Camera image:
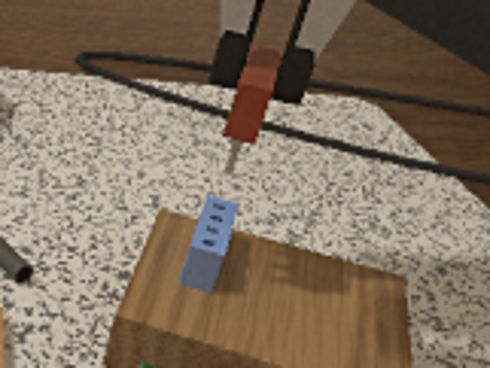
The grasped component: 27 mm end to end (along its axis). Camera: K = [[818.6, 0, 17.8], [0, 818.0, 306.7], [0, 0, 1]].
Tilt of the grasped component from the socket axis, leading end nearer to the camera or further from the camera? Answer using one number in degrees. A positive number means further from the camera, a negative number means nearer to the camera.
0

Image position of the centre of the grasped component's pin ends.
[234, 154]

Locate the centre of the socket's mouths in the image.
[215, 223]

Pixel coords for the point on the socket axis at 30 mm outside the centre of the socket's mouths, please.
[244, 134]

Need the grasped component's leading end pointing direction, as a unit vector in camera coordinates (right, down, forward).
[-0.13, 0.79, 0.60]

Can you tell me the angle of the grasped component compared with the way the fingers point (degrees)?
0

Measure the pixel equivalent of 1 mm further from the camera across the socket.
1.6

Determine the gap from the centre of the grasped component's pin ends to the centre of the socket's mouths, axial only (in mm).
23

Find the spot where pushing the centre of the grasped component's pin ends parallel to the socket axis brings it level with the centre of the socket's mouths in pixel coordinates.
[212, 221]
